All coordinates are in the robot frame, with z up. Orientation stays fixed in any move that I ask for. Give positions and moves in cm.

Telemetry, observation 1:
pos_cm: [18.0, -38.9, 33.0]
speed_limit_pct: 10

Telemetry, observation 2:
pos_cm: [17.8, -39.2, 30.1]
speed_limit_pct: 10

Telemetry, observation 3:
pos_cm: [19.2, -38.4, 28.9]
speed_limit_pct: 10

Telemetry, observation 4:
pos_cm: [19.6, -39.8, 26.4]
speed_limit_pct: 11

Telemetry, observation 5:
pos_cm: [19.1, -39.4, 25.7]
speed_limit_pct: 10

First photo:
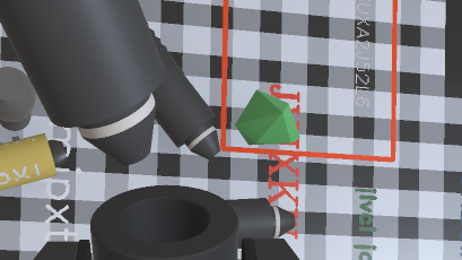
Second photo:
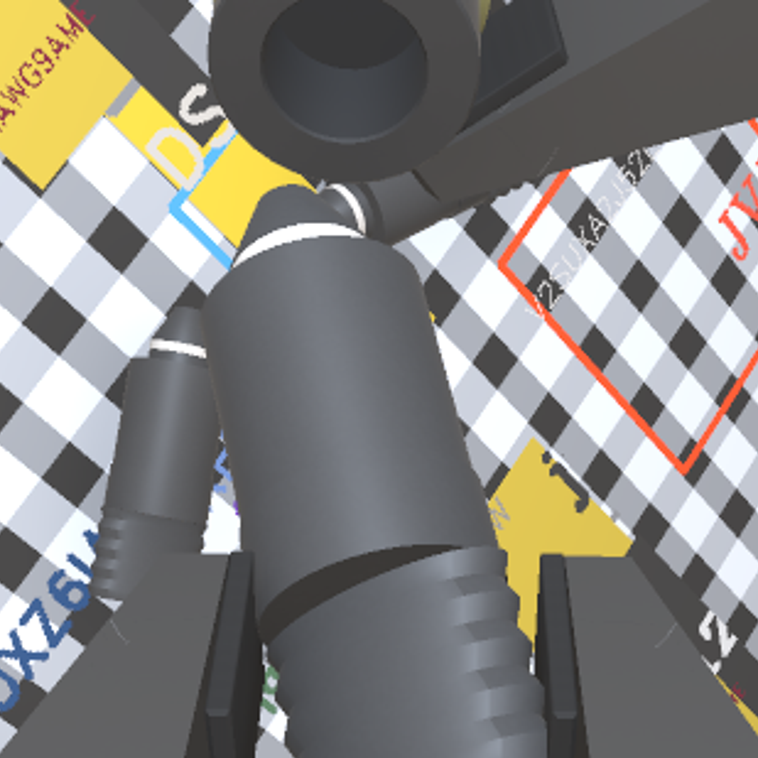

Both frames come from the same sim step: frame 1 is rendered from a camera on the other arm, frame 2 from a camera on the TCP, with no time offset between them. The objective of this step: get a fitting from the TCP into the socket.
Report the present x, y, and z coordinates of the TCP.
[19.1, -39.4, 25.7]

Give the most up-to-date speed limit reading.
10%
